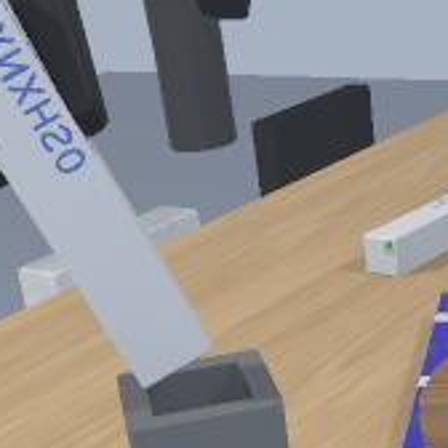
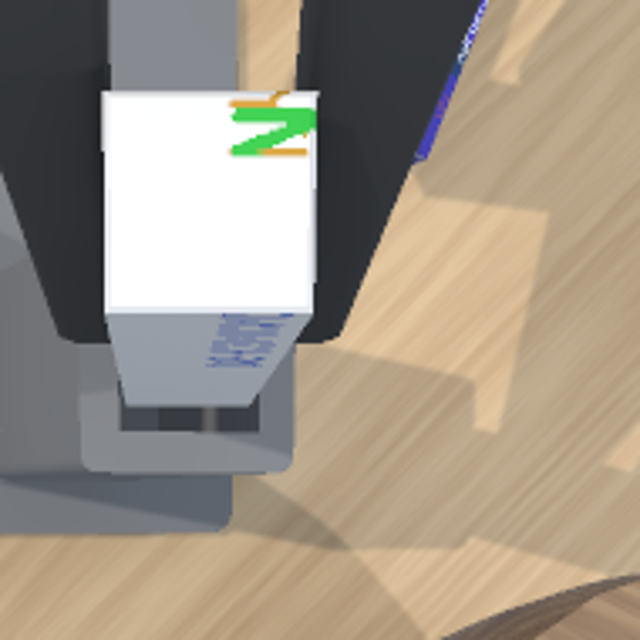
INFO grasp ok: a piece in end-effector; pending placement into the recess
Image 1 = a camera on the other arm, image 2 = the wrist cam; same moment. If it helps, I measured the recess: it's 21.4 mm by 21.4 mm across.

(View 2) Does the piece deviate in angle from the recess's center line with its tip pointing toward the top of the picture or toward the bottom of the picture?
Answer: down
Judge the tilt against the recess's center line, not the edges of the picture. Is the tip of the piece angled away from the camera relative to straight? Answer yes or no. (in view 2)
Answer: yes
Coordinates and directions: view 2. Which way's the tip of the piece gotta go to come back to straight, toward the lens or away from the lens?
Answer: Toward
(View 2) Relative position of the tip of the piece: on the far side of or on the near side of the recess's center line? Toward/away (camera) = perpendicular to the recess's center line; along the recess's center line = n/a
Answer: near side
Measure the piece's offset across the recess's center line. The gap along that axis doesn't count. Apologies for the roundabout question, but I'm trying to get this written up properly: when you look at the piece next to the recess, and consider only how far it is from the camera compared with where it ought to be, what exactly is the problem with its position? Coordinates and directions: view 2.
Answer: It's too close to the camera
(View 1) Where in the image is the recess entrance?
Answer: [196, 388]
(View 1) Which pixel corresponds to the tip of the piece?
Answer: [174, 357]
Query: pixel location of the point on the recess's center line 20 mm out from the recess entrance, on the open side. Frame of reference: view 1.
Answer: [182, 301]
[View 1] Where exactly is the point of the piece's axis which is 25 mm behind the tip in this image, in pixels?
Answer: [113, 259]
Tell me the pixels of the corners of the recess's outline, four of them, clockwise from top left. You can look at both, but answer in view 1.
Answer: [143, 378], [237, 361], [253, 397], [153, 416]
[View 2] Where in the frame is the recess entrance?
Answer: [190, 353]
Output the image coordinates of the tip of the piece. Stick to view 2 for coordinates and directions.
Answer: [187, 341]
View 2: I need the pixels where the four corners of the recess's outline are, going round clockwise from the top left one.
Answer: [118, 268], [260, 277], [258, 433], [118, 430]
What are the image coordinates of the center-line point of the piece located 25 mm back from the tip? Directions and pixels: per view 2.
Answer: [192, 314]
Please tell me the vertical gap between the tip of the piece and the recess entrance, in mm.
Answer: 8
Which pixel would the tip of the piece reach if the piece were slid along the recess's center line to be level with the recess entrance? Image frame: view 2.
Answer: [167, 347]
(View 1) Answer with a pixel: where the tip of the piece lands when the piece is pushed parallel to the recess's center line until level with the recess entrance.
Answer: [180, 389]
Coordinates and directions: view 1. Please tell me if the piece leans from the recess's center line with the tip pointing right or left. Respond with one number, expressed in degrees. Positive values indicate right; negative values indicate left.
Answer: +21
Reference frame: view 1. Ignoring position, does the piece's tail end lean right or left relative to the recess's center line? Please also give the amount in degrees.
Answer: 21° left
